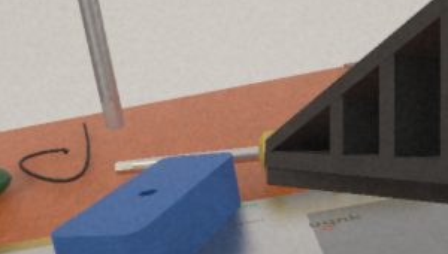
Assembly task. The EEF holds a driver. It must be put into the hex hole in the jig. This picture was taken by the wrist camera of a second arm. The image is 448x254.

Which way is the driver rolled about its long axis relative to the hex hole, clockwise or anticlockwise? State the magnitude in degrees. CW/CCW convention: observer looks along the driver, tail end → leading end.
Hard to tell from this view: probably between 37.0° clockwise and 2.0° clockwise. A closer look or another angle would help.
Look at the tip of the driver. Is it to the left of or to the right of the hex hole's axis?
left
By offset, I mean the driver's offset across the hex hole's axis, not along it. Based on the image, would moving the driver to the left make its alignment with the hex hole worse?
Yes
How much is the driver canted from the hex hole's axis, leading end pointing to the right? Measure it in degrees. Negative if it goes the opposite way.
0.0
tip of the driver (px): (115, 127)
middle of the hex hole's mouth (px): (147, 192)
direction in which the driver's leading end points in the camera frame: [0.17, 0.96, 0.22]
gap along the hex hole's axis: 26.4 mm
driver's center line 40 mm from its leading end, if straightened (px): (91, 15)
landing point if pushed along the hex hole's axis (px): (131, 196)
